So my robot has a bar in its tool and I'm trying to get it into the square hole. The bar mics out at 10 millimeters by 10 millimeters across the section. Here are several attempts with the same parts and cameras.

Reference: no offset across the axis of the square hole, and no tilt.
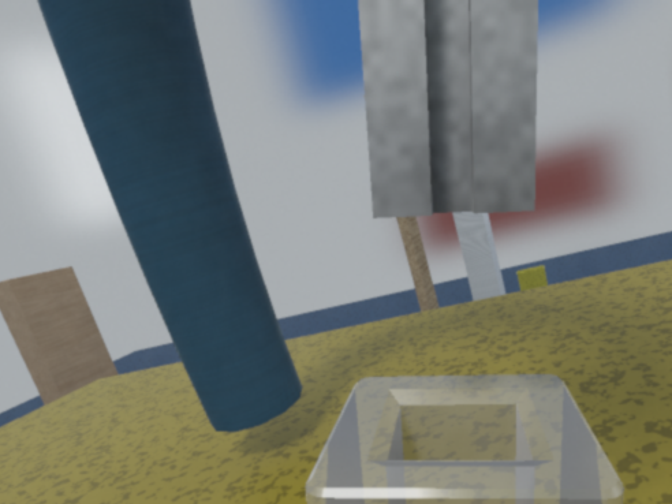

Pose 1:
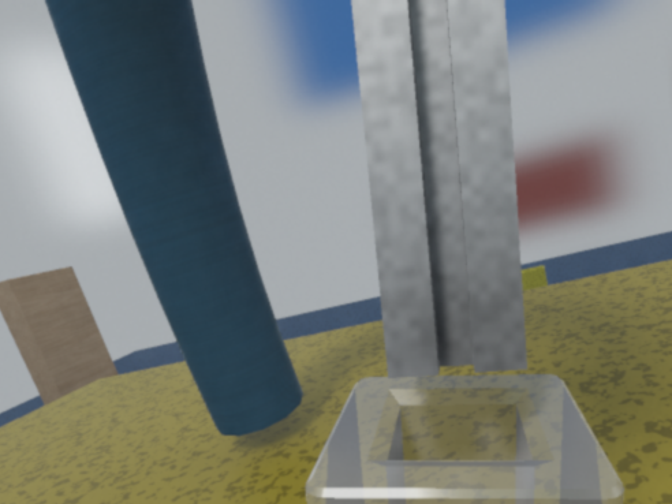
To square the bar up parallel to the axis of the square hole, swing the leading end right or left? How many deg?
3 deg left
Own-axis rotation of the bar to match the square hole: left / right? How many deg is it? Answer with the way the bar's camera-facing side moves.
0 deg
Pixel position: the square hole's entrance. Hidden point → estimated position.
[458, 419]
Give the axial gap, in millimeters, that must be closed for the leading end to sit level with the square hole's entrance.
4.3 mm

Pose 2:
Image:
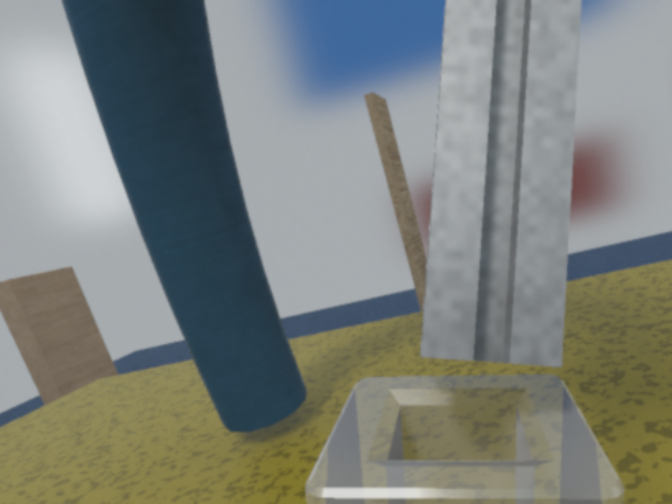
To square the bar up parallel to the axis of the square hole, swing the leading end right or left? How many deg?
5 deg right
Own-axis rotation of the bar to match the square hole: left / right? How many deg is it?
4 deg left
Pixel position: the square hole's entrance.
[458, 419]
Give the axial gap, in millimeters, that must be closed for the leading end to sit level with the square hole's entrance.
4.2 mm

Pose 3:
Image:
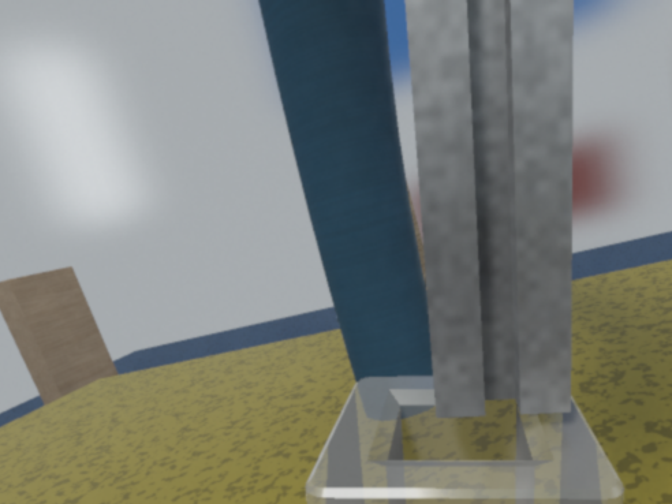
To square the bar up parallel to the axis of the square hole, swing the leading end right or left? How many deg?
2 deg left
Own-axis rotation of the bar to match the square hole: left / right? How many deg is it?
1 deg left
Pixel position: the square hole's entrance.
[458, 419]
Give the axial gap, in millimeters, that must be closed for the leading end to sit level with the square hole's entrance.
1.3 mm

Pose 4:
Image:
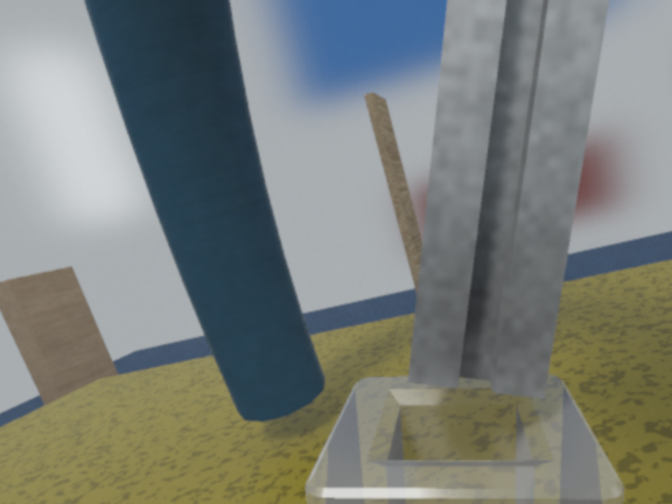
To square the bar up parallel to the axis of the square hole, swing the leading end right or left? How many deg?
8 deg right
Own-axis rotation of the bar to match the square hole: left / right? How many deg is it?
0 deg
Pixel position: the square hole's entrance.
[458, 419]
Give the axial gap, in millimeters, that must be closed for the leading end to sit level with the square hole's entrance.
3.1 mm

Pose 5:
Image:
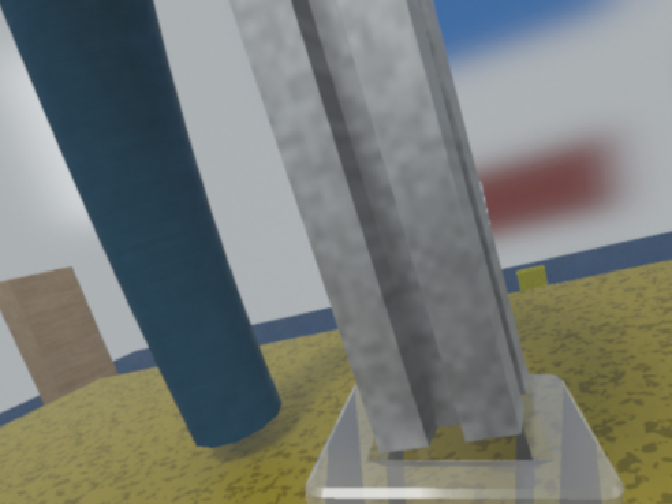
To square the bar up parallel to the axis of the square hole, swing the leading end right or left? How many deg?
14 deg left
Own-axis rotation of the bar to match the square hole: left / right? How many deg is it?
11 deg right
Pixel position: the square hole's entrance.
[458, 419]
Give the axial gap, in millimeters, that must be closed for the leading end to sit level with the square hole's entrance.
1.4 mm
